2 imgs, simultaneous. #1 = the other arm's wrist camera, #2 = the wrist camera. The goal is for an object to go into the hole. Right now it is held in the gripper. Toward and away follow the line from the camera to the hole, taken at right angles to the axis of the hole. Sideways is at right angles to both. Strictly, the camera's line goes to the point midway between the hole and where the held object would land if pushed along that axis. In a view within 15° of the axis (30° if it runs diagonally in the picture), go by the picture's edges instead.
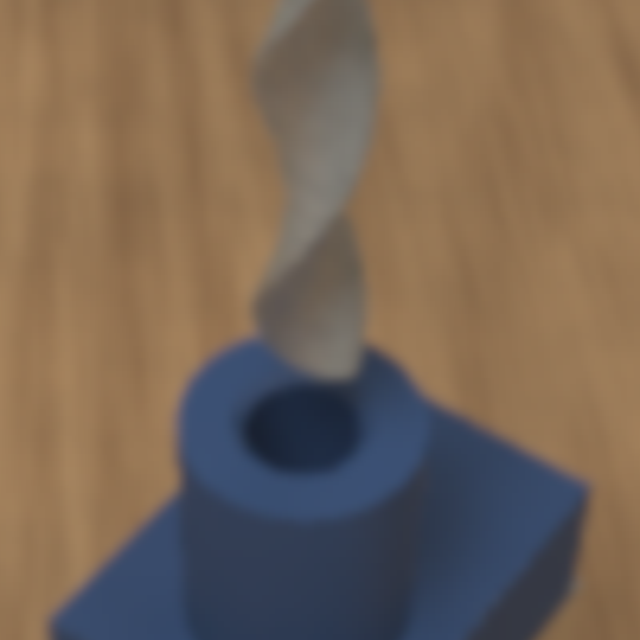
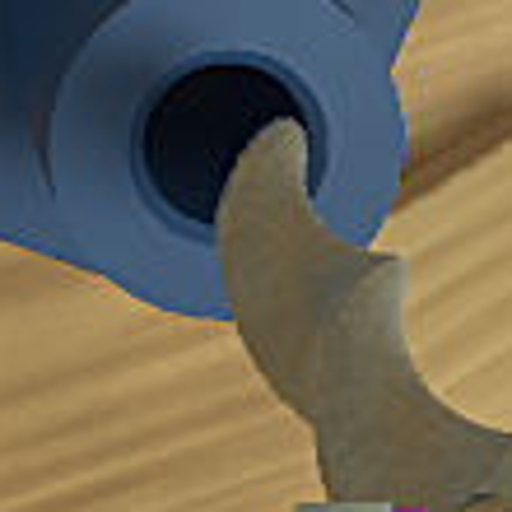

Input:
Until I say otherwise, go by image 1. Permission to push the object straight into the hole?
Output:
Yes. It's lined up and straight, so guide it straight in.
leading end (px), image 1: [307, 349]
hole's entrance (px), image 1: [302, 420]
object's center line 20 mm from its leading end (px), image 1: [311, 214]
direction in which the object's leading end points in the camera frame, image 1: [0.00, 0.75, 0.67]
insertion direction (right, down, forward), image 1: [0.00, 0.75, 0.67]
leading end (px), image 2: [260, 195]
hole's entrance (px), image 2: [229, 150]
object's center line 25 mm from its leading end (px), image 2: [330, 312]
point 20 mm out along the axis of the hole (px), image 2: [279, 234]
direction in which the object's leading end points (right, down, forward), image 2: [-0.28, -0.48, 0.83]
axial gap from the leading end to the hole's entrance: 12.0 mm
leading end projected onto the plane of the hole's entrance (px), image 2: [231, 146]
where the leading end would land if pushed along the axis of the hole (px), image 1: [305, 422]
